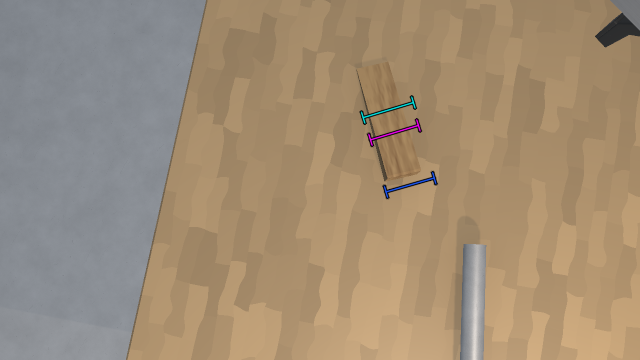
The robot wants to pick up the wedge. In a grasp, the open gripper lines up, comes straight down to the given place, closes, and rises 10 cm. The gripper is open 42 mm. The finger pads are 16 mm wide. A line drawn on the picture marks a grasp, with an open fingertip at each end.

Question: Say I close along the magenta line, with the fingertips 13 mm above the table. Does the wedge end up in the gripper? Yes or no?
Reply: Yes
